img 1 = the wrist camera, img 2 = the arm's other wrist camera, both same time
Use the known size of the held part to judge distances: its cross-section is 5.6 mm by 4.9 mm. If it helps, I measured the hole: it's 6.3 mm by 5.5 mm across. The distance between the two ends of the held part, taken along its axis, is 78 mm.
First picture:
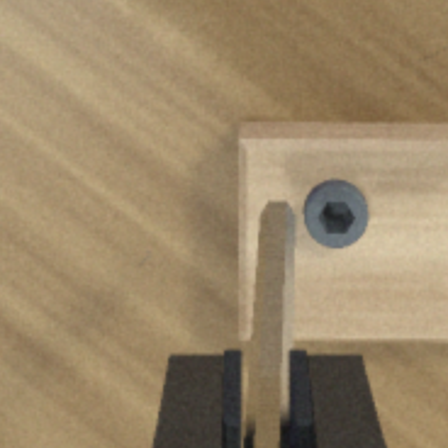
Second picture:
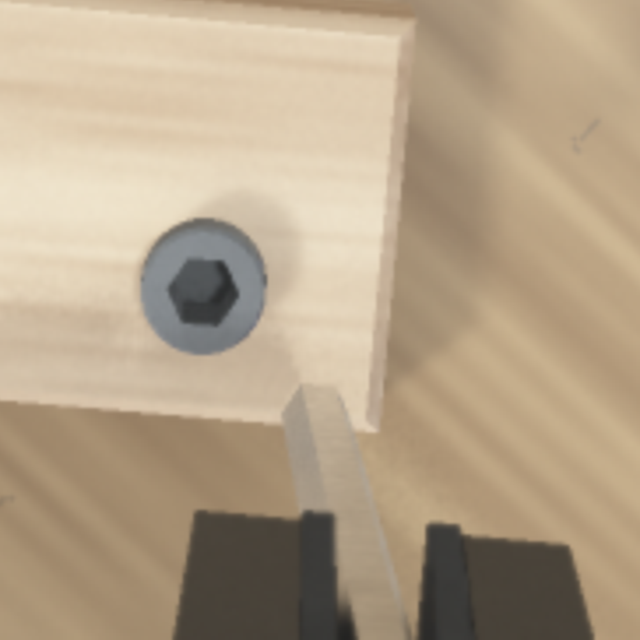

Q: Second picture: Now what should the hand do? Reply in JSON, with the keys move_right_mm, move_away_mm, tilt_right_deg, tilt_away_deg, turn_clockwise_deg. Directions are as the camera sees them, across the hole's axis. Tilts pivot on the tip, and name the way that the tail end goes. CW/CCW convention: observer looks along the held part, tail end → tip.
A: {"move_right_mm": -9.2, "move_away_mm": -6.5, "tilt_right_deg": -2, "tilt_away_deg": 5, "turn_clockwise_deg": 0}
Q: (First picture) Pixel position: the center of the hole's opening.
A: (336,218)
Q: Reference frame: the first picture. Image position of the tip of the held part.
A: (277,214)
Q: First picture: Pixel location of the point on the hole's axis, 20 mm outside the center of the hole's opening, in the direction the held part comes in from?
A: (342,272)
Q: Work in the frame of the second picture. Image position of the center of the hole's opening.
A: (203,292)
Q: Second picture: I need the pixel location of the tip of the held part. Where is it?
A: (315,415)
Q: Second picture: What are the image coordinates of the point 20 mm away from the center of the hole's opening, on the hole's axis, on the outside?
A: (198,366)
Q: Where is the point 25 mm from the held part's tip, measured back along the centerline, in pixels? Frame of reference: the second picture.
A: (336,503)
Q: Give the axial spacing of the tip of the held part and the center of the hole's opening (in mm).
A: 11.8
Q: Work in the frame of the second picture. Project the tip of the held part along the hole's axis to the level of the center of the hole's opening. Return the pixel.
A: (312,368)
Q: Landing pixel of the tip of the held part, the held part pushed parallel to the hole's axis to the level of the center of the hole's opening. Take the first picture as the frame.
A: (277,185)
